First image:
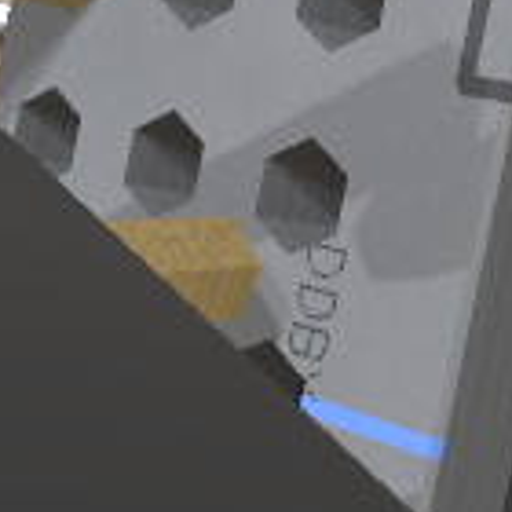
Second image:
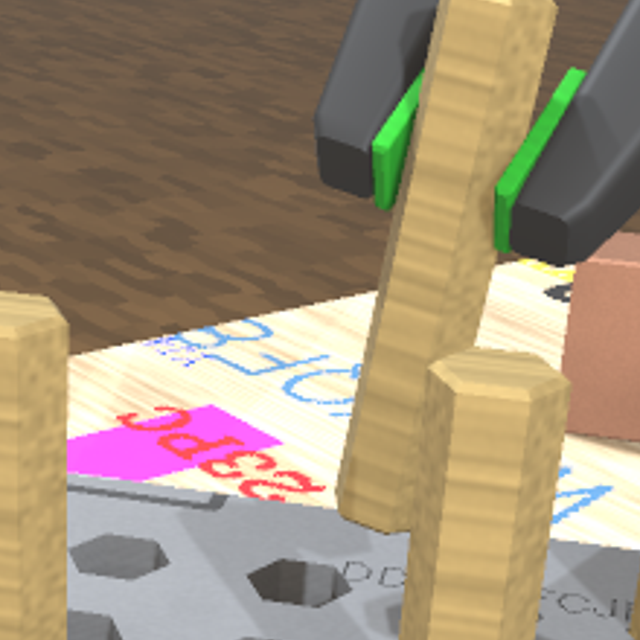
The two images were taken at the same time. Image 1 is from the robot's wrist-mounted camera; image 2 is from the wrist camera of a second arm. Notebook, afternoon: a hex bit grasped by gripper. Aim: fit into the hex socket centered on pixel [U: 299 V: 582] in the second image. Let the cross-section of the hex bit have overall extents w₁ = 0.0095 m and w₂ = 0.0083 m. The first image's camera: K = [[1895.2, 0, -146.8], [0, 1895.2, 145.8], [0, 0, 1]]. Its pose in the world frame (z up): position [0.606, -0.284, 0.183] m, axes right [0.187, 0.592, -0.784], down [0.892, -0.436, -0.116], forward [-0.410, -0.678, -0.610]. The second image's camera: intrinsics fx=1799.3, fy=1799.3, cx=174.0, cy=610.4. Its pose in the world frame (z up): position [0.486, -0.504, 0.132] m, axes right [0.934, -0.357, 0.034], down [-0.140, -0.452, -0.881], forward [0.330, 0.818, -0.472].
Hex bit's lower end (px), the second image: (380, 514)
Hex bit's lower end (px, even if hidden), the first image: (220, 268)
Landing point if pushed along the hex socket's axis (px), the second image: (372, 593)
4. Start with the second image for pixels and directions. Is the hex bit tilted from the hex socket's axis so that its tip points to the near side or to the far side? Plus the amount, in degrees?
0°
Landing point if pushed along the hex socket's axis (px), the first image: (283, 276)
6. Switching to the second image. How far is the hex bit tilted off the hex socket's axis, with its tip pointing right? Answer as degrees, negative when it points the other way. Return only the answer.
-7
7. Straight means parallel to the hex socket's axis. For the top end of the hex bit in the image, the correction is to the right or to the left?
left
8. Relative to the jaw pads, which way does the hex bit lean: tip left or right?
Right
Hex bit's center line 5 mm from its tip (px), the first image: (178, 271)
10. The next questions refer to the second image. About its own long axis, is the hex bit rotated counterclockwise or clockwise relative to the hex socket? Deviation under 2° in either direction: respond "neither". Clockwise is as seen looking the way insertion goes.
Clockwise
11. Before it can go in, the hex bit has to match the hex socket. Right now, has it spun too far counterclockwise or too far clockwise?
clockwise
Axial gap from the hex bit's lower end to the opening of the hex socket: 8.0 mm
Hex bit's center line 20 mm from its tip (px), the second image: (428, 303)
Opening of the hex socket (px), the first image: (300, 196)
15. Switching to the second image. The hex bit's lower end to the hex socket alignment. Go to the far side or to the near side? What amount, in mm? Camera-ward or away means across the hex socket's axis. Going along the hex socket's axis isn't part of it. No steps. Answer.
0.9 mm to the far side
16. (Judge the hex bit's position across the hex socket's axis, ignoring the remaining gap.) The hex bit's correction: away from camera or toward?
Away from the camera.
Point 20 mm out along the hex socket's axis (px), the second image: (314, 379)
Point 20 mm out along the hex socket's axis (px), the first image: (135, 170)
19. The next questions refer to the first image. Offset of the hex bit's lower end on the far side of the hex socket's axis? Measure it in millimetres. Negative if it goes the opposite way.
0.6
